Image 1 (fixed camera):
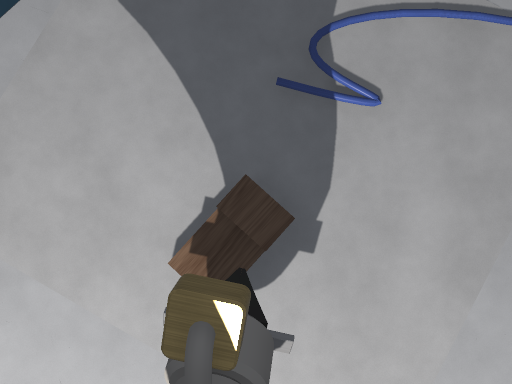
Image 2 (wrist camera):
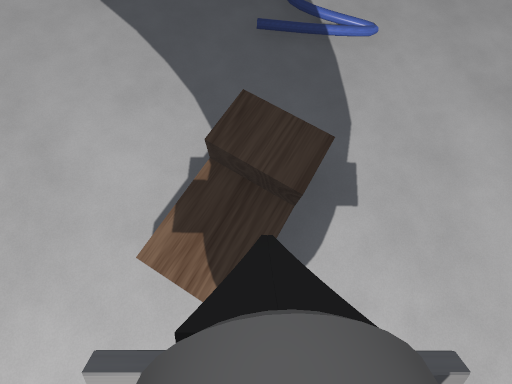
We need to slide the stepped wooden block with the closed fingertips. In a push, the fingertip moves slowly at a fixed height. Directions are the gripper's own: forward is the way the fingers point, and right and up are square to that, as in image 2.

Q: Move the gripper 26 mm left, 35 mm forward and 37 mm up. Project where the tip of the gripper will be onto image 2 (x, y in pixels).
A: [216, 148]

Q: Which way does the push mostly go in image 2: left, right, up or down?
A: up

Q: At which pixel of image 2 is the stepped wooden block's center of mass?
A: [247, 189]

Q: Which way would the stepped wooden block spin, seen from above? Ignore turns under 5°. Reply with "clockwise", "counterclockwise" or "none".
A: clockwise
